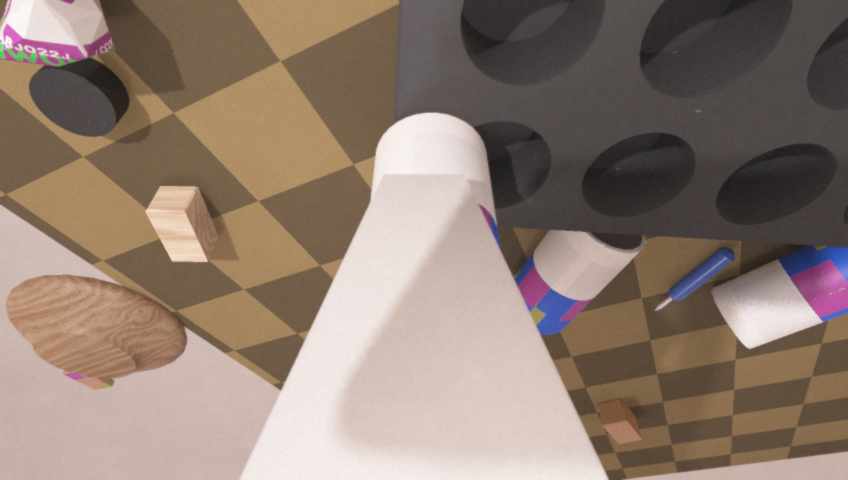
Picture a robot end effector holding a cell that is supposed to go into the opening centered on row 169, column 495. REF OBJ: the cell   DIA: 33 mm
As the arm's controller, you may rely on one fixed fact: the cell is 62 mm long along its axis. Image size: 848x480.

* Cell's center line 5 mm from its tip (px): (431, 171)
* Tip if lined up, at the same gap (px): (495, 169)
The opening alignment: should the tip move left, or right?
Right
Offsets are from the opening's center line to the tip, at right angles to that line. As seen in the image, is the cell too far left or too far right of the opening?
Too far left
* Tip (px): (430, 160)
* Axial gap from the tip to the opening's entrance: 0 mm
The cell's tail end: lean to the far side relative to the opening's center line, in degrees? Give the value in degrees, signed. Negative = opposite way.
0
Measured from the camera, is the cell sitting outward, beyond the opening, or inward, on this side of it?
Inward
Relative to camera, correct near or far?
Far
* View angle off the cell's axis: 38°
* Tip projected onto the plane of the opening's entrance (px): (430, 160)
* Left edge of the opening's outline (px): (440, 174)
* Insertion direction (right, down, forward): [0.00, -0.73, 0.68]
